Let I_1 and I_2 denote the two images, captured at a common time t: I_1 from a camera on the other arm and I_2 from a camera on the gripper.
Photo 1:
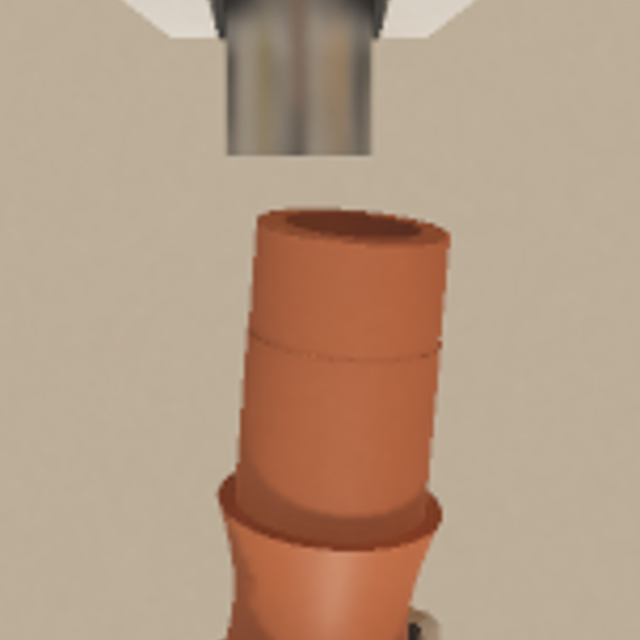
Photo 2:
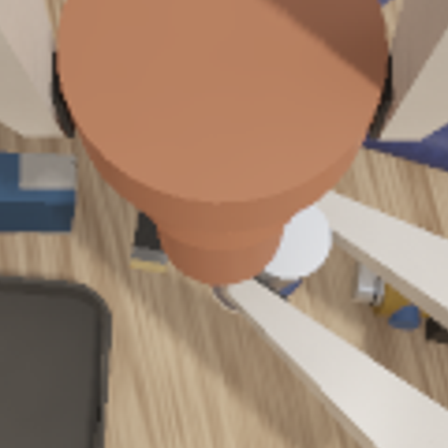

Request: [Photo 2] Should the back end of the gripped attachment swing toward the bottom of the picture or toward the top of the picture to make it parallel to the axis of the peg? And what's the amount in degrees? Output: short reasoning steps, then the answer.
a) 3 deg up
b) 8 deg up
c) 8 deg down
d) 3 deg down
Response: Leading end at [220, 224]
50 mm back along its center line: [221, 142]
If it were straight, that would be at [242, 182]
The difference has a component of 40.9 px toward the top of the picture
At about 5.9 px/mm, that's 40.9 / 5.9 = 6.9 mm
Its back end leans asin(6.9 / 50) = 8° that way, so its leading end points toward the bottom of the picture
=> c
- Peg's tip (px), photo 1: [298, 156]
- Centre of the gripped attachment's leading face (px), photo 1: [353, 224]
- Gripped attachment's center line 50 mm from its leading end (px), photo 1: [324, 563]
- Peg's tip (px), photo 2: [289, 237]
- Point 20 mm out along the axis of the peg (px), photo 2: [303, 224]
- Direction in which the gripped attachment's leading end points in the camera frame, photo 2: [-0.01, 0.24, 0.97]
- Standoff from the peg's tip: 9.2 mm
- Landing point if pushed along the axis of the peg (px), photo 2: [217, 230]
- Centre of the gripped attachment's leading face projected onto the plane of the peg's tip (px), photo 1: [353, 159]

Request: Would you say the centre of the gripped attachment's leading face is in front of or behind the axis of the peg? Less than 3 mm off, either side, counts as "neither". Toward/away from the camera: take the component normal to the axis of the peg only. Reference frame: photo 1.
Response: Behind

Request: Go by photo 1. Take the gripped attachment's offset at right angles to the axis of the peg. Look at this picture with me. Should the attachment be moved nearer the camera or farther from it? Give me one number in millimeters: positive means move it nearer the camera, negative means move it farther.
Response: +14.6 mm
